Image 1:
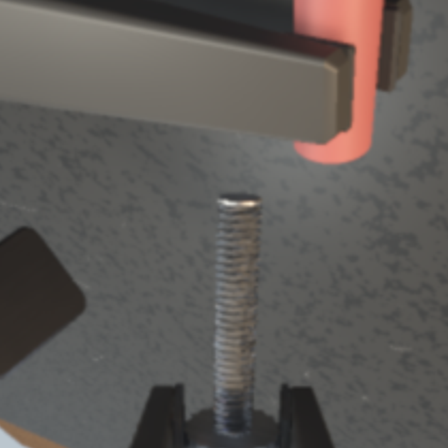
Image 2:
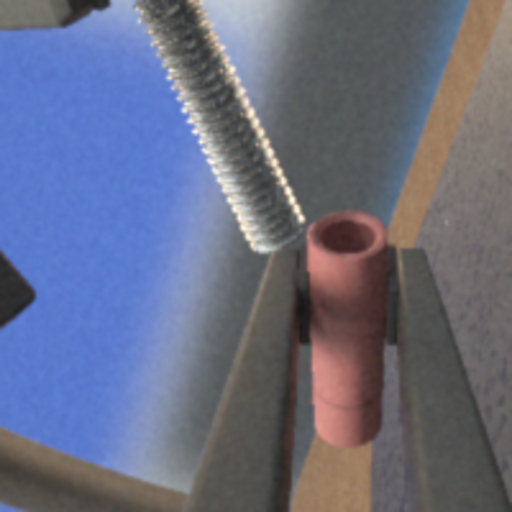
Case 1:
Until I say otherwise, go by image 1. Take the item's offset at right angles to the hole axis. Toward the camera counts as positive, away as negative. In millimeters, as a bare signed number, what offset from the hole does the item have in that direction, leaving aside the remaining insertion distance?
1.6
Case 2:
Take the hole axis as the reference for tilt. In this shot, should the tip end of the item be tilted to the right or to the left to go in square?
It should be tilted to the left.
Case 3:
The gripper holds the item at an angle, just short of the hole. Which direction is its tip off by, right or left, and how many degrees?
Right, 4 degrees
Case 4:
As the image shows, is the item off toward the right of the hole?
No
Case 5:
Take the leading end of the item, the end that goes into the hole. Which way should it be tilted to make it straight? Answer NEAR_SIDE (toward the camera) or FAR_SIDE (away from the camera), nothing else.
NEAR_SIDE
